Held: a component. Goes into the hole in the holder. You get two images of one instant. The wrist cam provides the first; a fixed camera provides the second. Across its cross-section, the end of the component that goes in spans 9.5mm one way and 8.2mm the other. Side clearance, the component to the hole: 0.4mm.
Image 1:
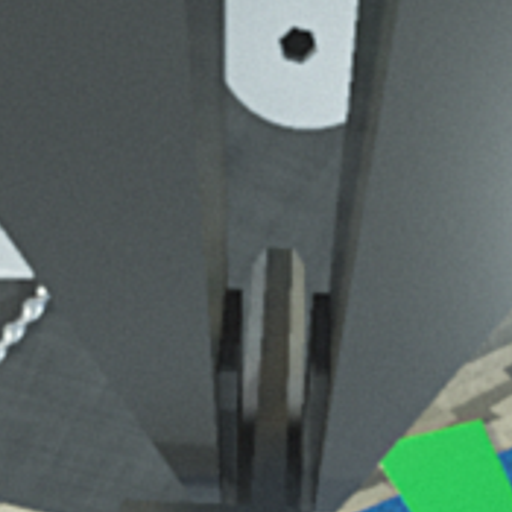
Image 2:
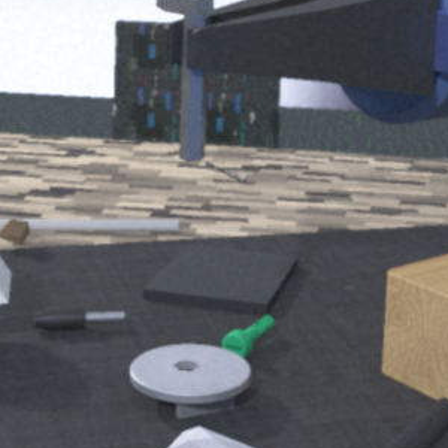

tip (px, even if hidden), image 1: (279, 263)
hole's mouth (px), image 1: (297, 45)
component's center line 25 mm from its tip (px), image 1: (274, 364)
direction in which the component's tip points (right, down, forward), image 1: [0.03, -0.78, 0.62]
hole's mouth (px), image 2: (186, 365)
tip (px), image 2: (191, 159)
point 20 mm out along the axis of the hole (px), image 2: (188, 315)
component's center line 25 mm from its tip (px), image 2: (194, 92)
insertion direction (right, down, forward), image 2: [-0.03, 0.99, 0.16]
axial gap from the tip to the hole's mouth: 80.0 mm
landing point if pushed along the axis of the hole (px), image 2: (186, 362)
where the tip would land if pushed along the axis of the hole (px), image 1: (289, 39)

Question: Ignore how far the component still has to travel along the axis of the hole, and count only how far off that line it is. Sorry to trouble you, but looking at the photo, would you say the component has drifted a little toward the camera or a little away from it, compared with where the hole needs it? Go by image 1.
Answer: toward

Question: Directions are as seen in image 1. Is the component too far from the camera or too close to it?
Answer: Too close to the camera, by 1.4 mm.

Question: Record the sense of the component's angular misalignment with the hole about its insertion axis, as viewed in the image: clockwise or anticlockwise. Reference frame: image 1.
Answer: anticlockwise

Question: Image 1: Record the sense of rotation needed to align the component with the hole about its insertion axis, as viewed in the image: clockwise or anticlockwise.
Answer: clockwise

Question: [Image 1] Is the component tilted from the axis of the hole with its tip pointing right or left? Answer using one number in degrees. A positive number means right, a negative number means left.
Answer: 0

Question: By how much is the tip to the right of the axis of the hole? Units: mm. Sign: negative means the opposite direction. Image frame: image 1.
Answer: -2.1

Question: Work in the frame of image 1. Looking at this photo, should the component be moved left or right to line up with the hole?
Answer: It should be moved right.
